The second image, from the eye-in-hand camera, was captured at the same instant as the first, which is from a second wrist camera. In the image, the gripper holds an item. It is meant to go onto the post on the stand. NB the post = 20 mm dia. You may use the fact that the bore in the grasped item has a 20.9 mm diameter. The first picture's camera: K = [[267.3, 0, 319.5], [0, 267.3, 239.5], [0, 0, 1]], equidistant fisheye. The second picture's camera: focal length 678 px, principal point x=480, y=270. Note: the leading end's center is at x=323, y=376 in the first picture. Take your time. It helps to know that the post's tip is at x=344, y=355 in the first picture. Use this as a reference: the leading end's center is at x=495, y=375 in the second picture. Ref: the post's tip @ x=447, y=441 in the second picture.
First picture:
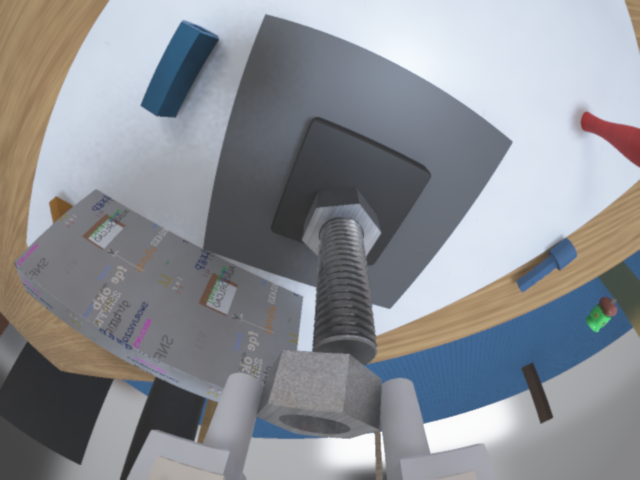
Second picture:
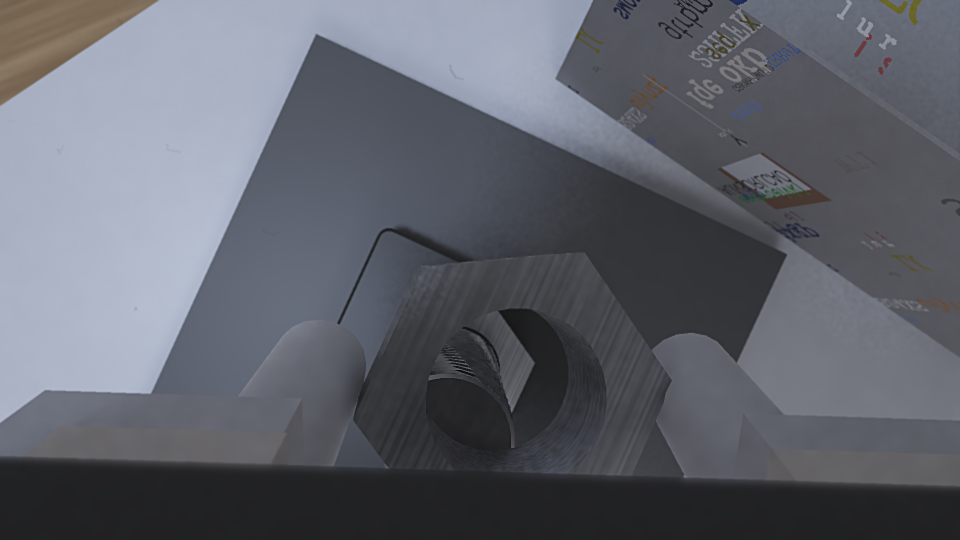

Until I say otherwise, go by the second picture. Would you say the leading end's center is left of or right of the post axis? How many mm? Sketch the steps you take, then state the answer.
Leading end at x=495, y=375, post at x=447, y=441
Gap along the axis ≈ 2.2 mm
Pushed straight on, it lands at x=494, y=372
Its miss has a component of 46.9 px right
Scale that way ≈ 7.07 px/mm
Offset = 46.9 / 7.07 = 6.6 mm
=> 6.6 mm right
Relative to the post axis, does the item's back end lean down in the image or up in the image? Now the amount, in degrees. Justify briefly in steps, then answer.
Leading end at x=495, y=375
10 mm back along its center line: x=507, y=388
If it were straight, that would be at x=498, y=389
The difference has a component of 0.5 px up in the image
At about 8.07 px/mm, that's 0.5 / 8.07 = 0.1 mm
Its back end leans asin(0.1 / 10) = 1° that way, so its leading end points down in the image
=> 1° up
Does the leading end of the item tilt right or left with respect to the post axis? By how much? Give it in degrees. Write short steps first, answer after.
Leading end at x=495, y=375
10 mm back along its center line: x=507, y=388
If it were straight, that would be at x=498, y=389
The difference has a component of 9.0 px right
At about 8.08 px/mm, that's 9.0 / 8.08 = 1.1 mm
Its back end leans asin(1.1 / 10) = 6° that way, so its leading end points left
=> 6° left
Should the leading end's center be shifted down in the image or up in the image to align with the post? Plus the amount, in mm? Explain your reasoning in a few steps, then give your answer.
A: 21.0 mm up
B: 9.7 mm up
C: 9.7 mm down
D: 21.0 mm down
Leading end at x=495, y=375, post at x=447, y=441
Gap along the axis ≈ 2.2 mm
Pushed straight on, it lands at x=494, y=372
Its miss has a component of 68.5 px up in the image
Scale that way ≈ 7.04 px/mm
Offset = 68.5 / 7.04 = 9.7 mm
=> C
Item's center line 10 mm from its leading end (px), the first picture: x=318, y=404
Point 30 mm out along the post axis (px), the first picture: x=345, y=456
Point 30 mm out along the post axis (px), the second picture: x=438, y=524
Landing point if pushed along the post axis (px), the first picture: x=323, y=370
